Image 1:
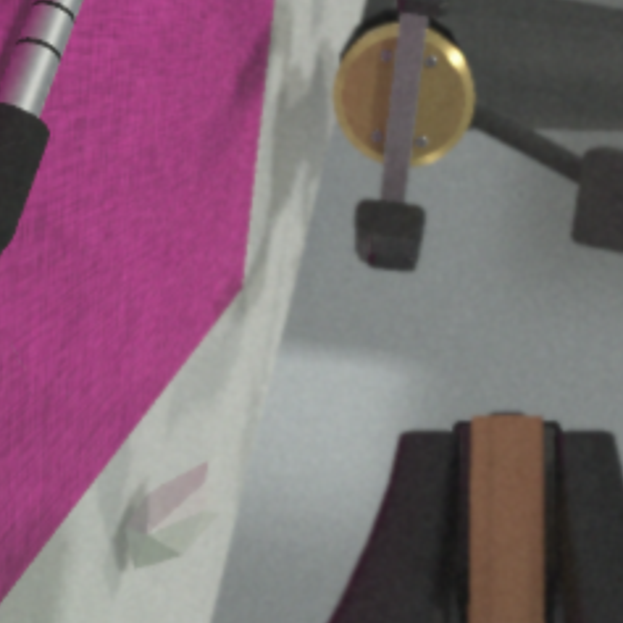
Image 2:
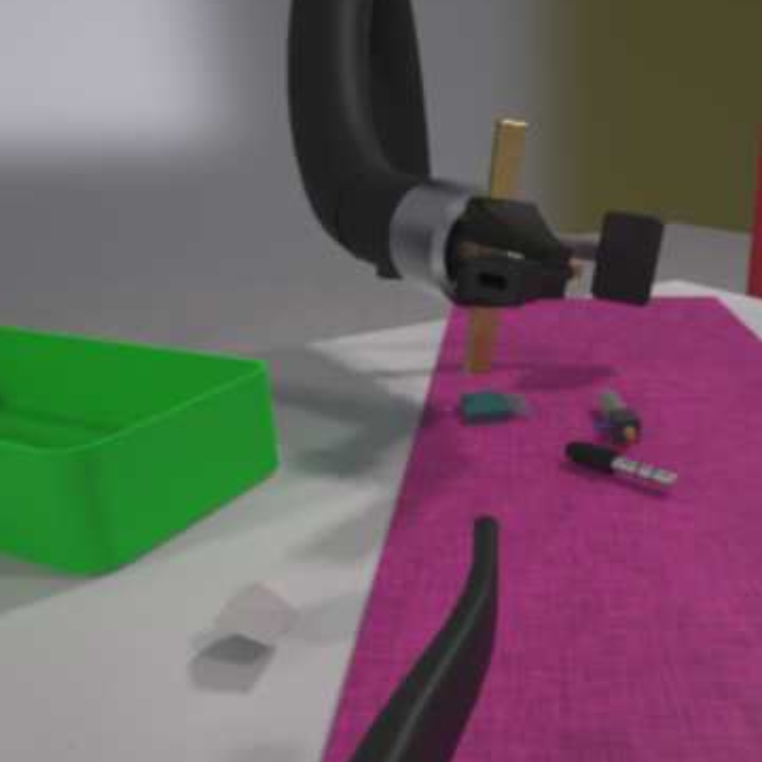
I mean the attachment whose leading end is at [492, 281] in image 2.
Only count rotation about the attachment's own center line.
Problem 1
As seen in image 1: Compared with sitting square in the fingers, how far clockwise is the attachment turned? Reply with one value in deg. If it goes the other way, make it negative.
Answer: 0
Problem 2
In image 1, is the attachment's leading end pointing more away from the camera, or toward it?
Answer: Away
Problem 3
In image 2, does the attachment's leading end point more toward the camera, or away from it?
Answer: Toward
